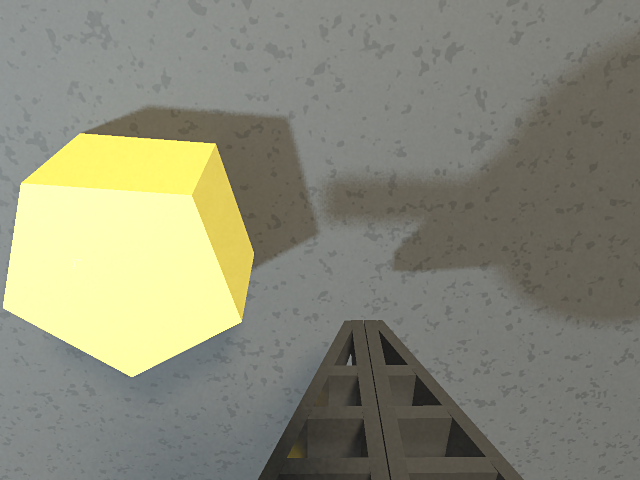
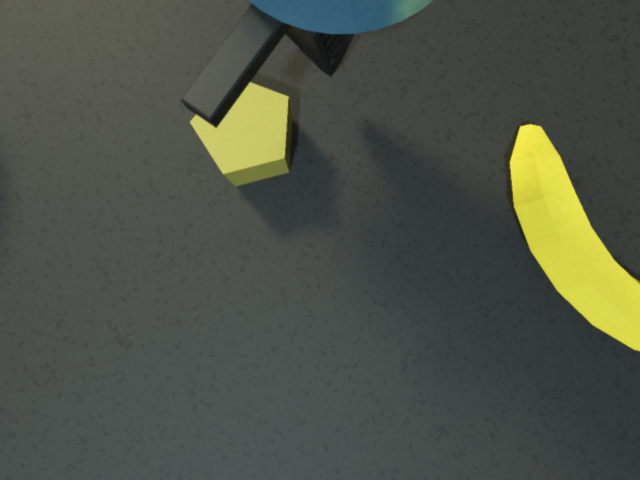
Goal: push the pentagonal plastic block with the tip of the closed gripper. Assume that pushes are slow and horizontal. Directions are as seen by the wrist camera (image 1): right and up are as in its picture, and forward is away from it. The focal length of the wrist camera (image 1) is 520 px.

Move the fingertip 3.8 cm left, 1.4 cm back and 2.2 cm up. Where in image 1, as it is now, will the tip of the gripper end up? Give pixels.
(150, 214)

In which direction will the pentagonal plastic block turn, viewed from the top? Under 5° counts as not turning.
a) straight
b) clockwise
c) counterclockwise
c
